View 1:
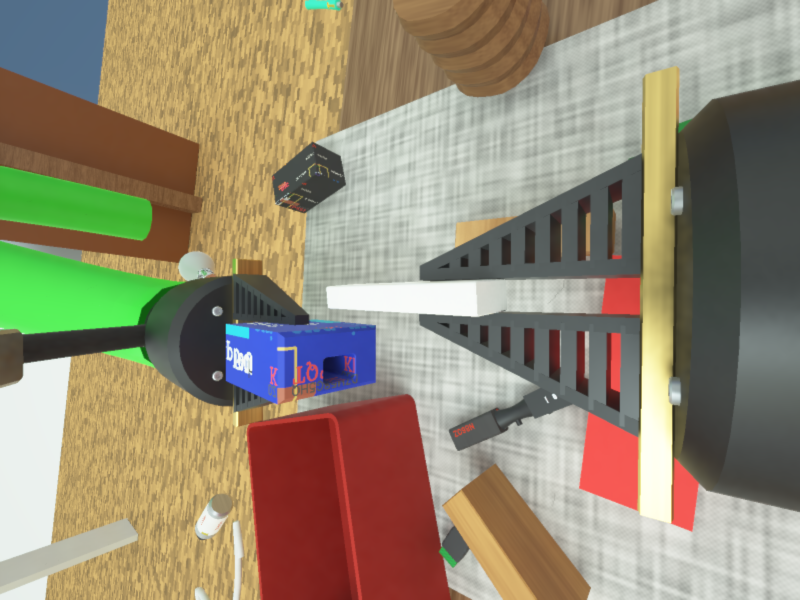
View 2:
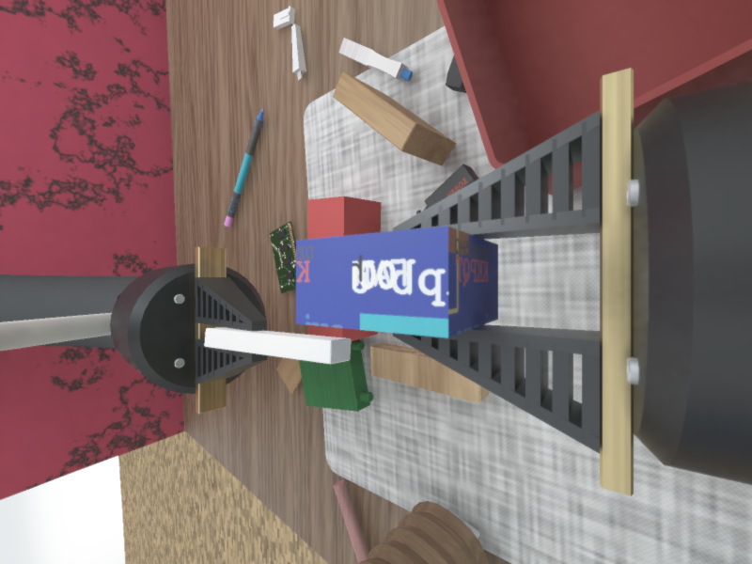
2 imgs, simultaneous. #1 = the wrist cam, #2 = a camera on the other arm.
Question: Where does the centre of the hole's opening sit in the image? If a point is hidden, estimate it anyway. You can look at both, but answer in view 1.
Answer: [340, 368]

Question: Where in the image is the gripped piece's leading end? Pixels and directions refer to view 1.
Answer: [341, 295]

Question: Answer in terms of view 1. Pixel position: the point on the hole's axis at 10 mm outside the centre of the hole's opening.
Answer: [355, 372]

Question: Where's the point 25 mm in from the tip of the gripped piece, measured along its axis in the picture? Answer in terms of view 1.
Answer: [380, 296]

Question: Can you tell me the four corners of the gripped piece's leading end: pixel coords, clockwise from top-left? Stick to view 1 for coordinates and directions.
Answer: [325, 286], [354, 284], [356, 304], [327, 308]

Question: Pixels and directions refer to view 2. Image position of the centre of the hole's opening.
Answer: [343, 272]

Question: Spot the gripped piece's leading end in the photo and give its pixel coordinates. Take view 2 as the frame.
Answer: [341, 350]

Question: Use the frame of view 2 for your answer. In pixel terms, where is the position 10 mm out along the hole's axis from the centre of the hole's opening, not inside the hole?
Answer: [323, 273]

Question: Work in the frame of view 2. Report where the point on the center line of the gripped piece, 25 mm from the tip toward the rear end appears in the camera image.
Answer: [290, 345]

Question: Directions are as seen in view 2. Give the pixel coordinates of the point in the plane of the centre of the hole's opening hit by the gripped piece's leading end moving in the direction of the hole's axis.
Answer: [343, 351]

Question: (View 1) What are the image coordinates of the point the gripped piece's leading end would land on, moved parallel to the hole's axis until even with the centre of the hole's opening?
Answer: [340, 295]

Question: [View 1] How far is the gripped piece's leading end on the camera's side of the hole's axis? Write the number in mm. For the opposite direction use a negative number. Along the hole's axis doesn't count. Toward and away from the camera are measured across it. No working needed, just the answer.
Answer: 5.1

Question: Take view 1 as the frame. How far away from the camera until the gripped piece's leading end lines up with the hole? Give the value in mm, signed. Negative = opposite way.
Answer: 5.1

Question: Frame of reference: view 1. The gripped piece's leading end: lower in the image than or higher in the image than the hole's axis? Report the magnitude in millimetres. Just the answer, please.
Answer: 28.5 mm higher

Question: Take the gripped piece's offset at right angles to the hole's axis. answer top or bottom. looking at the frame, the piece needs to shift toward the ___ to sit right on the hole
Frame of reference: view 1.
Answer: bottom

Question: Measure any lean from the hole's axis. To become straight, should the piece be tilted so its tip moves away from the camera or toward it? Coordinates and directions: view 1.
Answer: It should be tilted so its tip moves toward the camera.

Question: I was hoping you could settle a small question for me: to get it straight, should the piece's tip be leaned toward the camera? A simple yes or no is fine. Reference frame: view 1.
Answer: Yes

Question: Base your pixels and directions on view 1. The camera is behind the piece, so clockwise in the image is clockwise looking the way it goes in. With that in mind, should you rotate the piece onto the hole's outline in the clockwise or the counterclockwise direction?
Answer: Rotate it in the clockwise direction.

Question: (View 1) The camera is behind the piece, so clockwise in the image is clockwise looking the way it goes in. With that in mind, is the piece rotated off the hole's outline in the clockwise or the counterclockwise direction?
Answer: It's rotated off in the counterclockwise direction.

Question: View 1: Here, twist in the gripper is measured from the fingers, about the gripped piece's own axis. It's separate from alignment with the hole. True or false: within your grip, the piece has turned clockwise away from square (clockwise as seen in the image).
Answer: False

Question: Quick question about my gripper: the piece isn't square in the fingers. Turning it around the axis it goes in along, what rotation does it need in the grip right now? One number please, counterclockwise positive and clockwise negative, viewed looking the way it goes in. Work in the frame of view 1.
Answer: -5°

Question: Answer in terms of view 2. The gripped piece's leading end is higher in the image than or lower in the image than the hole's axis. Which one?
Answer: lower

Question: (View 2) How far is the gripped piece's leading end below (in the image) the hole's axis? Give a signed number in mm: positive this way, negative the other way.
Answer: 28.8
